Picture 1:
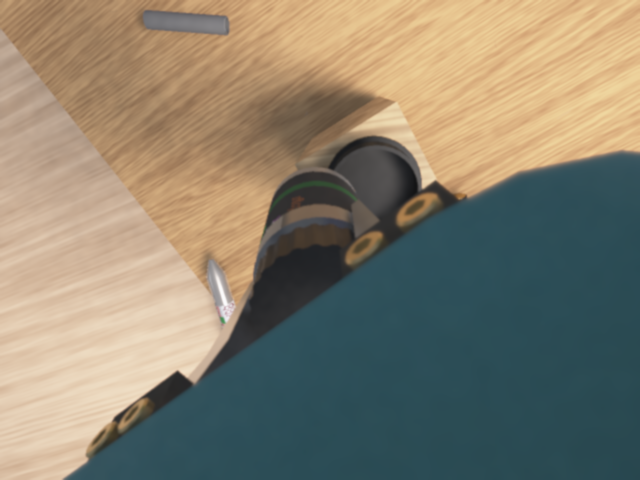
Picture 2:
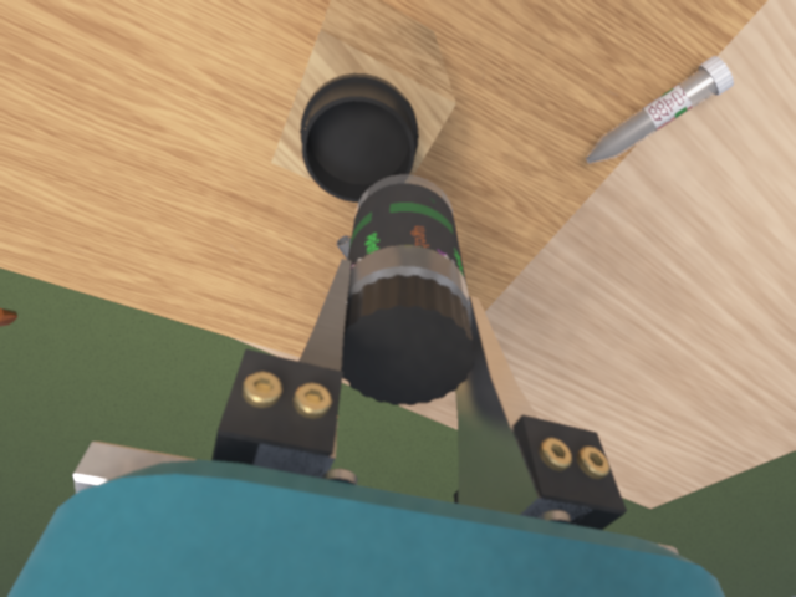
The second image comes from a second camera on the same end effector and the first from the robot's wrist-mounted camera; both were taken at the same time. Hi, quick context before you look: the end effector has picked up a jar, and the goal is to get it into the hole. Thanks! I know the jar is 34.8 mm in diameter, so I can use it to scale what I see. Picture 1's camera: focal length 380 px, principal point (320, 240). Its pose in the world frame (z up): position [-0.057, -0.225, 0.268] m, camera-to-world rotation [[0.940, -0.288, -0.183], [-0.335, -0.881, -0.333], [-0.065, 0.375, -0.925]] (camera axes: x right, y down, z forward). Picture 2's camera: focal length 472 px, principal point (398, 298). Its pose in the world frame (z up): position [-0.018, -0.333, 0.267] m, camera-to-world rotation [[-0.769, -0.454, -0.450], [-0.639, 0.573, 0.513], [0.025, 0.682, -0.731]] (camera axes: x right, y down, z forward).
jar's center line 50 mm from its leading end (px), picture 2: (404, 305)
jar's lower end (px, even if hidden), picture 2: (404, 219)

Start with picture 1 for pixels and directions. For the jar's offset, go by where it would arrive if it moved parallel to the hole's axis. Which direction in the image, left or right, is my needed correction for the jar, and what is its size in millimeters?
Right, 24.3 mm

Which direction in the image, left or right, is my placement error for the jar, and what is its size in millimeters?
Left, 24.3 mm
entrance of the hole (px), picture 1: (374, 193)
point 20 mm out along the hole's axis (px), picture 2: (356, 182)
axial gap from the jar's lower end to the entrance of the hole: 12.2 mm
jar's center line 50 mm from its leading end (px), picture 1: (319, 267)
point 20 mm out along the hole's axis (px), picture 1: (378, 207)
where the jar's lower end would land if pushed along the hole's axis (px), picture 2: (403, 200)

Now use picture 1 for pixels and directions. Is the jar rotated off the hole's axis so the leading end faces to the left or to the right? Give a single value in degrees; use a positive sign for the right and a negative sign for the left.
-6

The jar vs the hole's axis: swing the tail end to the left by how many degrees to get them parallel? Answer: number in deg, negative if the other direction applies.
6

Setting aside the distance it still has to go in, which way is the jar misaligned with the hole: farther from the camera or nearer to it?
Farther

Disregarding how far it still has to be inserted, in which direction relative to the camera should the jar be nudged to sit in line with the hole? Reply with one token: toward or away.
toward
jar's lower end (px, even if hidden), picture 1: (314, 209)
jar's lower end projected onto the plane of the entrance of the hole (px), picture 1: (317, 200)

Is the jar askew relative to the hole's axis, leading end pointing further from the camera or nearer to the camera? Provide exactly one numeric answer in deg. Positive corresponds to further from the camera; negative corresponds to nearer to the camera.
-1

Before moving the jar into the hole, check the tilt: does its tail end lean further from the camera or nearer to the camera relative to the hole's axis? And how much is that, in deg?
further, 1°
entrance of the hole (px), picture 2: (358, 154)

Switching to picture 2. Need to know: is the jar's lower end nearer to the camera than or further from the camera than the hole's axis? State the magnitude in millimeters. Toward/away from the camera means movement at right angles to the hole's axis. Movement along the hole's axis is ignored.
further, 18.5 mm

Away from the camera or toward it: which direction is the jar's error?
Away from the camera.
